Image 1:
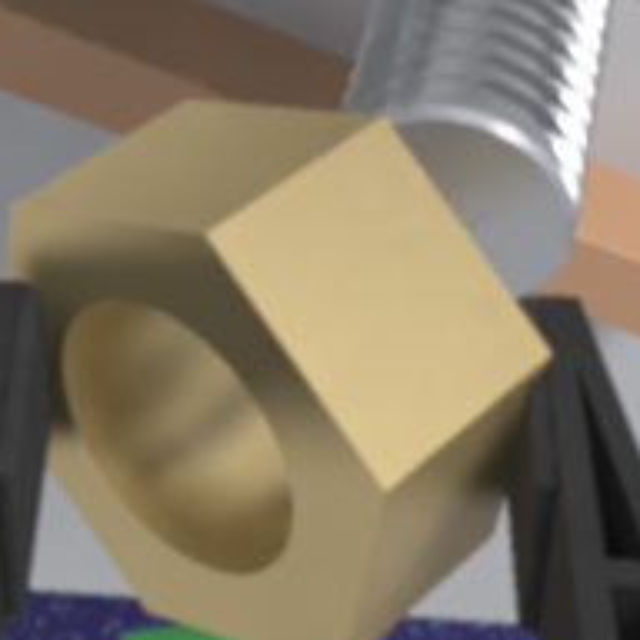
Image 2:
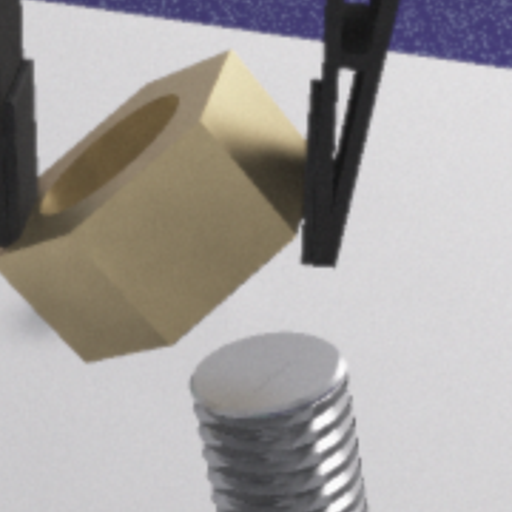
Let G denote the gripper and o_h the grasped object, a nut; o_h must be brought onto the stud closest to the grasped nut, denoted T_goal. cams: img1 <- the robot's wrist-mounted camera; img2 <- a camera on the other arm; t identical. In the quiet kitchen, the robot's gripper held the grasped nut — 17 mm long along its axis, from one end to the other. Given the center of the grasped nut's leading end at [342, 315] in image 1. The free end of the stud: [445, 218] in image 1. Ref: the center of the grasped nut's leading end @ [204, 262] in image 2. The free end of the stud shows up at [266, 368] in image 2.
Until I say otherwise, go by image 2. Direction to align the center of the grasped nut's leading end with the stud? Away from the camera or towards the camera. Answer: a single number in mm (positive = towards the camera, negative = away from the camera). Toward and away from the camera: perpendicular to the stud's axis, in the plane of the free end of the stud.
2.5
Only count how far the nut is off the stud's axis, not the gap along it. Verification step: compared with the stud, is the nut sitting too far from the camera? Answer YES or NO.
YES
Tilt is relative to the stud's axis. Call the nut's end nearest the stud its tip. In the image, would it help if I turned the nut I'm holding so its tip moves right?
No
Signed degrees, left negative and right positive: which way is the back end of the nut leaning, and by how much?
-29°
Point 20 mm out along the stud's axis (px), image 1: [403, 399]
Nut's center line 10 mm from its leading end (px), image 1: [246, 386]
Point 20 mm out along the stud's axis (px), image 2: [240, 220]
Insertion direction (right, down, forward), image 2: [0.10, 0.84, 0.54]
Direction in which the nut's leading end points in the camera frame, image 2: [0.58, 0.69, 0.45]
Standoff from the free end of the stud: 14.4 mm
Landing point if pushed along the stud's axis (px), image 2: [224, 366]
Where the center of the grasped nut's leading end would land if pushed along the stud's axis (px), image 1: [376, 191]
